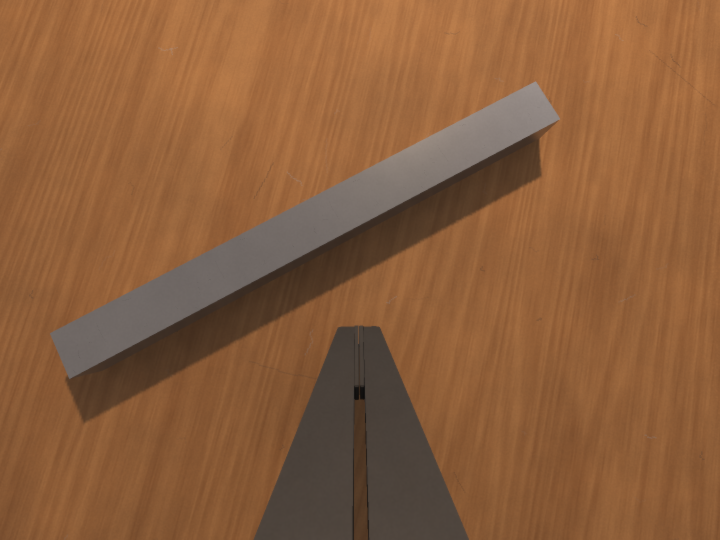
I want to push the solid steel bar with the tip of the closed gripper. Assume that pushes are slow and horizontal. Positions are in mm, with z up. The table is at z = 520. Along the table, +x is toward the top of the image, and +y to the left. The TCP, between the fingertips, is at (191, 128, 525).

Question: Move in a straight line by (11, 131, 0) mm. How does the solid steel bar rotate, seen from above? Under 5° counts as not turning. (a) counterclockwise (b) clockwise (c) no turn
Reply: b

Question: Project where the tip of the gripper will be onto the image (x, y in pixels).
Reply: (58, 305)

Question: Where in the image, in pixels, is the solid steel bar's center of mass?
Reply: (318, 226)

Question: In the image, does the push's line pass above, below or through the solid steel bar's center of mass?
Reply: Below it
